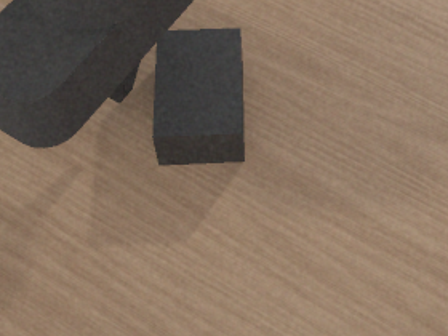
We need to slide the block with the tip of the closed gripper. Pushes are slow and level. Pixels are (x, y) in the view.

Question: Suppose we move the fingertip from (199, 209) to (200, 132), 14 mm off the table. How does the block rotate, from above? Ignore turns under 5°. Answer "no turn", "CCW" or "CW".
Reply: no turn

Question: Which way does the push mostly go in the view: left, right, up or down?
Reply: up
